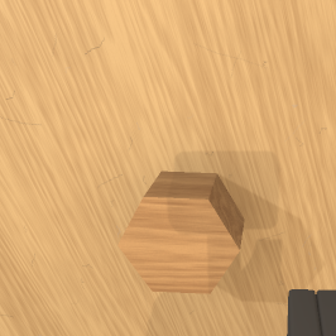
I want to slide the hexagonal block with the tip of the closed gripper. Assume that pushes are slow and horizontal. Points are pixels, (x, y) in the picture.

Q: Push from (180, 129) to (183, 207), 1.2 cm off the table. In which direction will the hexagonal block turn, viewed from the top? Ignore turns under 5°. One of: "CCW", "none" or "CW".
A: none
